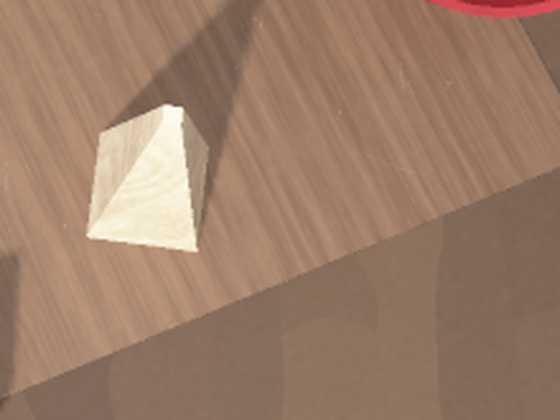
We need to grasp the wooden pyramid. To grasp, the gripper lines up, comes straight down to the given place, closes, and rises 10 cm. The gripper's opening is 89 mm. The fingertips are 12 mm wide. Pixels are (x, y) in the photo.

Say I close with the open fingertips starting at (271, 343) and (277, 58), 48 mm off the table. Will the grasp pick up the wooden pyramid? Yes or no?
No
